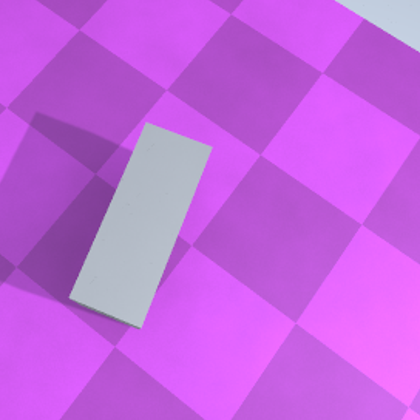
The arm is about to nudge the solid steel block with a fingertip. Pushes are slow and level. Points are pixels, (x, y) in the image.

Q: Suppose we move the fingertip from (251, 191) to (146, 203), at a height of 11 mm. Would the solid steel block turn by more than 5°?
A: Yes.
